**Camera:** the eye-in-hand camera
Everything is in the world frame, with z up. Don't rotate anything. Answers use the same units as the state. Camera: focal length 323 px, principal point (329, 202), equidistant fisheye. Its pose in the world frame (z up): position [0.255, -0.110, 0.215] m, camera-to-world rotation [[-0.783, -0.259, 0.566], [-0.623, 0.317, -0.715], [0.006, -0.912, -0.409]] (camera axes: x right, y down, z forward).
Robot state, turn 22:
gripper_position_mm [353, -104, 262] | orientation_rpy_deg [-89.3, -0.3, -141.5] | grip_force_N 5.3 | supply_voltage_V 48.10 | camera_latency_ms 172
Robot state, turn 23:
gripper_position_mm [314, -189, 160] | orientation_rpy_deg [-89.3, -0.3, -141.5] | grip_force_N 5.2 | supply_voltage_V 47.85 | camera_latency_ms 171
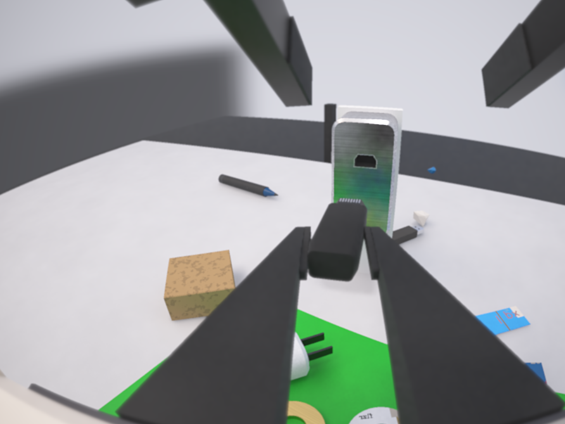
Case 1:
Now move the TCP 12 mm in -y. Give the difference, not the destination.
[0, -12, 0]
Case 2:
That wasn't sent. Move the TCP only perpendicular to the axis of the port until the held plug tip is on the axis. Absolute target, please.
[315, -188, 158]
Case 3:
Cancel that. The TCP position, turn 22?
[353, -104, 262]
